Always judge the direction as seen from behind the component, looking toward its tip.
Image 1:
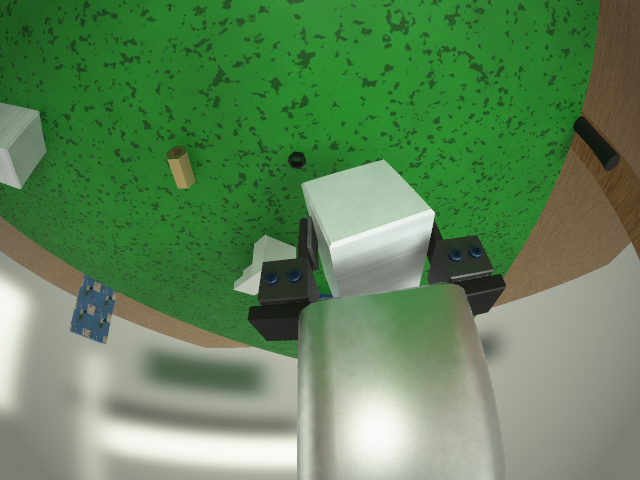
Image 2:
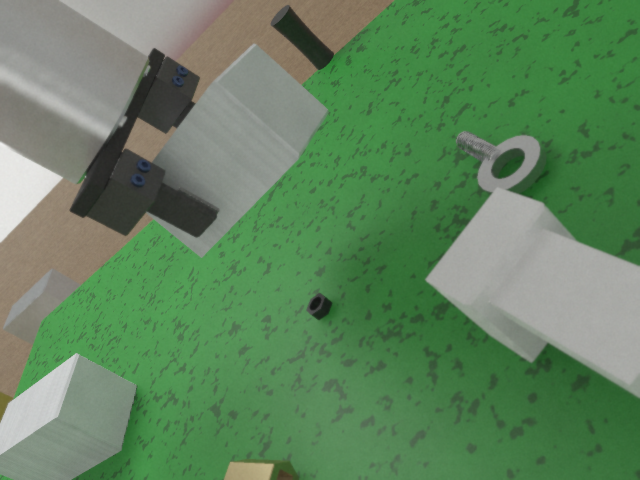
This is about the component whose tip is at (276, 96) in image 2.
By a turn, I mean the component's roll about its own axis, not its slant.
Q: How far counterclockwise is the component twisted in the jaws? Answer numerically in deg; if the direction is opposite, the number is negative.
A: 16
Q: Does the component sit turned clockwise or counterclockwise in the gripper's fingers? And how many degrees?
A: 16 deg counterclockwise
